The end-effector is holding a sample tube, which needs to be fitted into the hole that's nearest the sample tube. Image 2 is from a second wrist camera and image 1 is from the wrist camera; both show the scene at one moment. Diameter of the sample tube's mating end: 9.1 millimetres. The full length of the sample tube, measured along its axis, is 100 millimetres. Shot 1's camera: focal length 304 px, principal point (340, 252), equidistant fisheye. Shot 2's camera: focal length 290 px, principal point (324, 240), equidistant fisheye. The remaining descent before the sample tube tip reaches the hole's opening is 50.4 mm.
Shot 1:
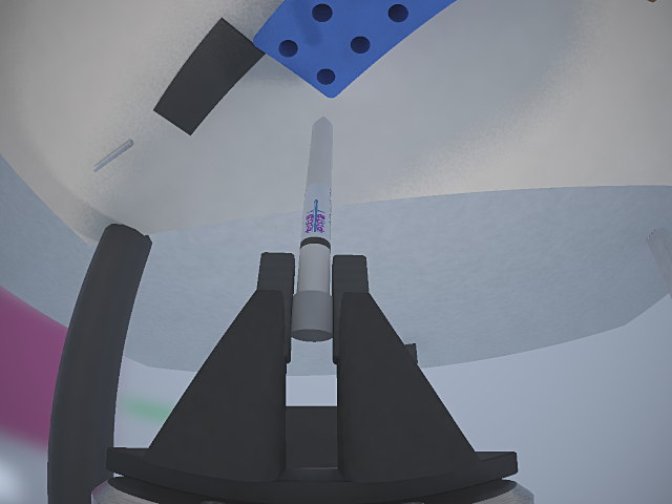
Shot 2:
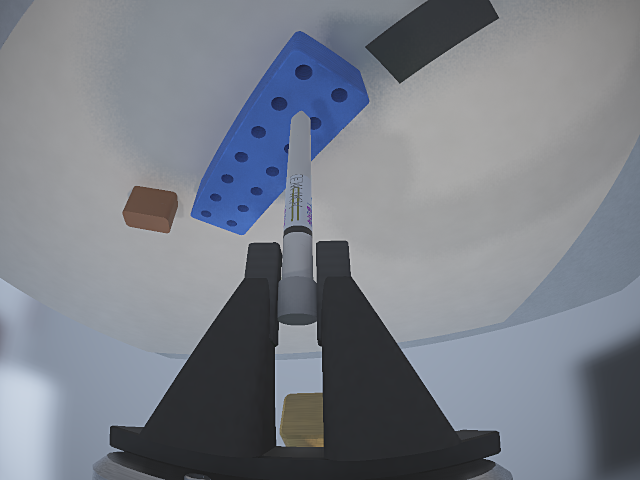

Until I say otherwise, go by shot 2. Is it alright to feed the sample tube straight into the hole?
Yes. It's lined up and straight, so slide it straight in.
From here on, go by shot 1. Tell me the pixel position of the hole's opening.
(325, 76)
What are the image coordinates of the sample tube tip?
(323, 118)
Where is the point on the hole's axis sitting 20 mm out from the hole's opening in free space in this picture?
(325, 90)
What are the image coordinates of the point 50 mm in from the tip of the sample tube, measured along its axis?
(318, 194)
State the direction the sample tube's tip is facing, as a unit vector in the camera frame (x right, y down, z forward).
[-0.01, -0.83, 0.55]
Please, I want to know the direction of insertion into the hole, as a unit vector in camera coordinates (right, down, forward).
[-0.02, -0.83, 0.55]
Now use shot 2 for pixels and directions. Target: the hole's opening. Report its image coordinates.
(303, 72)
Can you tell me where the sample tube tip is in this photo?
(301, 112)
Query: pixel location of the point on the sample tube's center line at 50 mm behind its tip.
(298, 184)
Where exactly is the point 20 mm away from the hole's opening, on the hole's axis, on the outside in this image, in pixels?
(302, 85)
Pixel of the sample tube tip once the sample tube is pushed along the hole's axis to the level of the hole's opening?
(303, 72)
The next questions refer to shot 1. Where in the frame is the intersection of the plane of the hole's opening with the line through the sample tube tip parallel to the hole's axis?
(325, 76)
